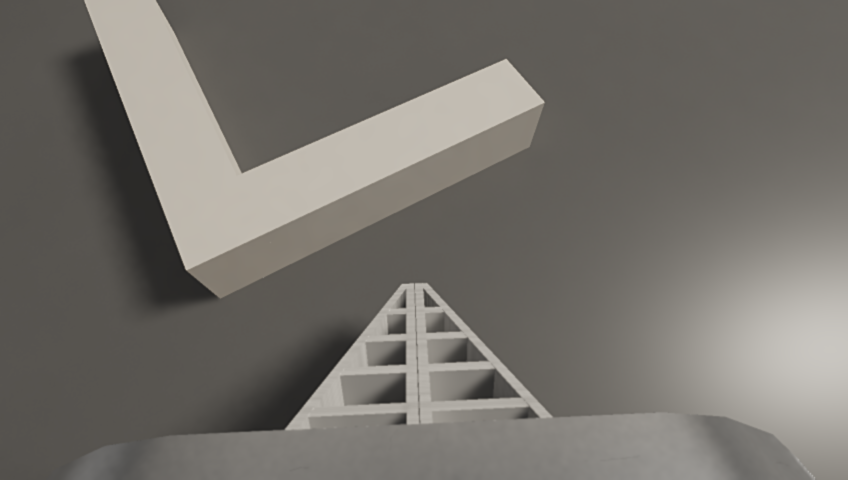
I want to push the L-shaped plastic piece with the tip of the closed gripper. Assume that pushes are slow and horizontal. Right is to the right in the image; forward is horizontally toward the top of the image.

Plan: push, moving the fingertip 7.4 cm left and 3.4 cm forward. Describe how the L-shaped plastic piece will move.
It slides, and turns clockwise by about 25° (seen from above).

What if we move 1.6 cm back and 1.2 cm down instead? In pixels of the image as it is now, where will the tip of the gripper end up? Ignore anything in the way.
(415, 379)

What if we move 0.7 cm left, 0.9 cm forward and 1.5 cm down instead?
(392, 288)

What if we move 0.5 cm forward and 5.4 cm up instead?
(411, 152)

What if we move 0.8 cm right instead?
(448, 304)

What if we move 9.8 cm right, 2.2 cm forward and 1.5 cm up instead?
(829, 195)
